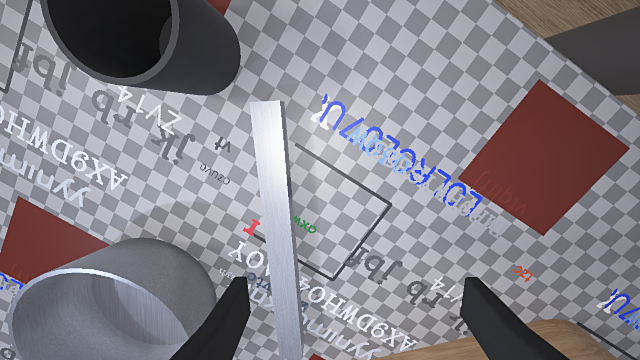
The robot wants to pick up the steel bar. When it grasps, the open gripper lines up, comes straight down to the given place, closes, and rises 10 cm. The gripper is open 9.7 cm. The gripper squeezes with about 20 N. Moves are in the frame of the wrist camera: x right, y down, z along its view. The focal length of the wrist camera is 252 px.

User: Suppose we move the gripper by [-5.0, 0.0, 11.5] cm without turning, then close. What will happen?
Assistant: It's held firmly, and lifts cleanly.

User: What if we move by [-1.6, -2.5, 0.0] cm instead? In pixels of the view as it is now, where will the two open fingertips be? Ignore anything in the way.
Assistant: [215, 243] and [427, 242]

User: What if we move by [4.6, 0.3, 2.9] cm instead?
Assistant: [343, 277] and [515, 278]
